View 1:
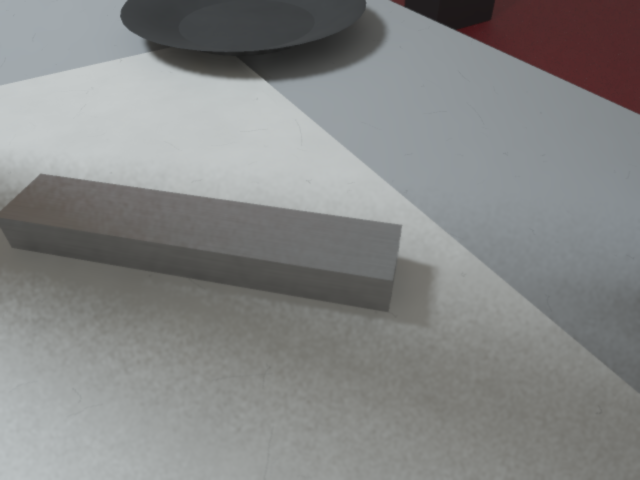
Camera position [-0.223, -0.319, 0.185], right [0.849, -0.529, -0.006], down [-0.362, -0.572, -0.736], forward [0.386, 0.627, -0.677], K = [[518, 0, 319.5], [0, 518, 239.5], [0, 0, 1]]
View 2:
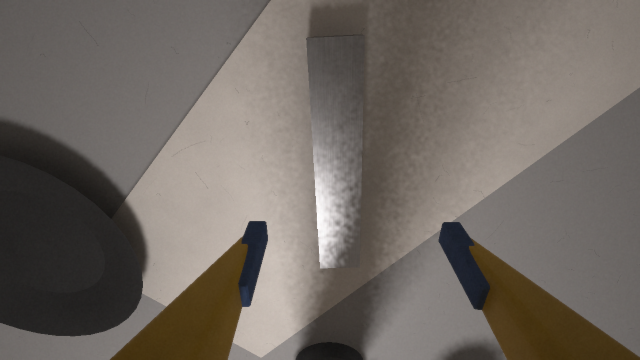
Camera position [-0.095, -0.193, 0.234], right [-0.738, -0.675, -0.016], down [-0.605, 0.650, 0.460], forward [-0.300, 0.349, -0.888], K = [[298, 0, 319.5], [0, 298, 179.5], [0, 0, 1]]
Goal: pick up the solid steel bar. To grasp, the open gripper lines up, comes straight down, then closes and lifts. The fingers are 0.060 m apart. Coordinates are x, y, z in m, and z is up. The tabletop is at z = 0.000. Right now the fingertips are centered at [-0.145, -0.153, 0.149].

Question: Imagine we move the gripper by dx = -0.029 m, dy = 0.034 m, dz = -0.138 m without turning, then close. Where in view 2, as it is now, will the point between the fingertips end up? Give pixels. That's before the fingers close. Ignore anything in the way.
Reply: [334, 173]

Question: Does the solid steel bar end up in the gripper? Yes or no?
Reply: Yes

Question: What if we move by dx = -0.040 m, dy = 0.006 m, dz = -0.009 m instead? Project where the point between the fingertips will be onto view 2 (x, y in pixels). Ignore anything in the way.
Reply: [408, 278]

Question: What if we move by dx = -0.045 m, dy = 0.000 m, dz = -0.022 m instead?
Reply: [418, 255]

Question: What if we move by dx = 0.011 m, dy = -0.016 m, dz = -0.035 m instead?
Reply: [354, 144]

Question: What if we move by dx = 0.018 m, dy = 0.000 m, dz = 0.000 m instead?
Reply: [315, 201]

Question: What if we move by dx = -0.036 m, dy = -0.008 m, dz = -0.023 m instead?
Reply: [419, 232]

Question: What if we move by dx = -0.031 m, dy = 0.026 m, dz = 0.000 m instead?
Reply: [360, 310]
